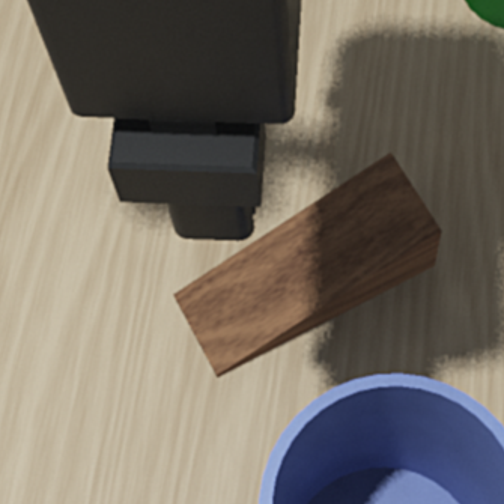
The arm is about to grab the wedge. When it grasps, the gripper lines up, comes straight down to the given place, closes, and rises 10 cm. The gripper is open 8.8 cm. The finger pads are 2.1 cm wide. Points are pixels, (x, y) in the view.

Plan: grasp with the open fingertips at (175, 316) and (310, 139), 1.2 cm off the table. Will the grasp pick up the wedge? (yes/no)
no
